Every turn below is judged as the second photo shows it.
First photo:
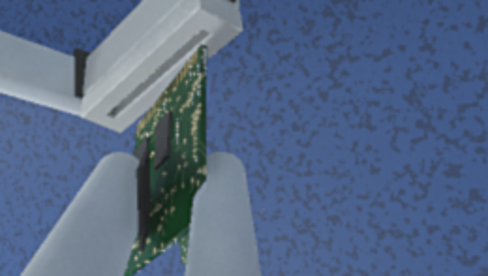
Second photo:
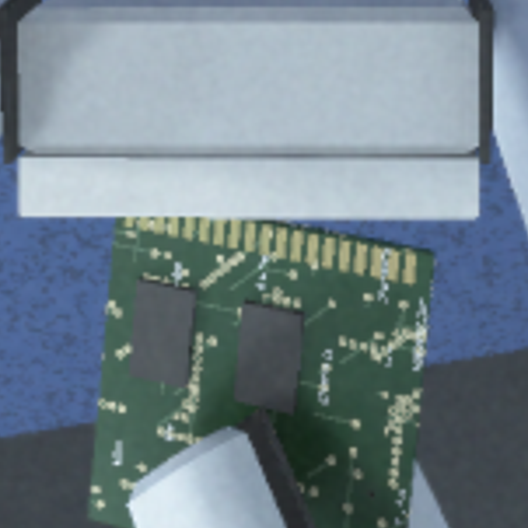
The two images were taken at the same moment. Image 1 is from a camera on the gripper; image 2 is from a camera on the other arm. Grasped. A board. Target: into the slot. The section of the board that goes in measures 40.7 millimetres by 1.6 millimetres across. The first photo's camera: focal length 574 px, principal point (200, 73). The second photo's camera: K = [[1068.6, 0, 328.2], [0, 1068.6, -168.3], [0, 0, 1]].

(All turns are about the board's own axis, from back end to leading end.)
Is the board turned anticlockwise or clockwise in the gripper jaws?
anticlockwise

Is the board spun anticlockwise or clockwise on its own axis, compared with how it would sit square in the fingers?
anticlockwise
